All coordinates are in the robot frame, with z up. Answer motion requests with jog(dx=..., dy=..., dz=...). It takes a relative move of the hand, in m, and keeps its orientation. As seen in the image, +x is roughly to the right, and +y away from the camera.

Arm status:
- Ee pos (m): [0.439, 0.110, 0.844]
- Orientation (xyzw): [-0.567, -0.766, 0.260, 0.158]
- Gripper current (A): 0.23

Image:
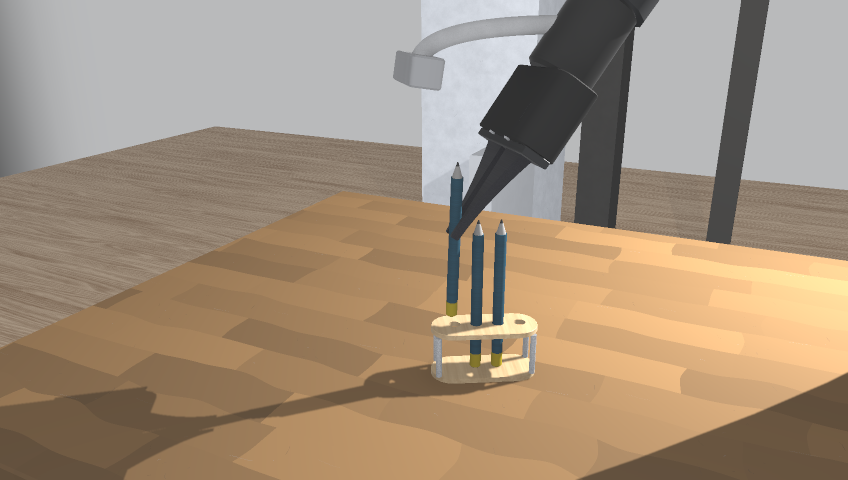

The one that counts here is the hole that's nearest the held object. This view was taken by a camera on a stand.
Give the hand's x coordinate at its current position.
0.439
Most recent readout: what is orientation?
[-0.567, -0.766, 0.260, 0.158]
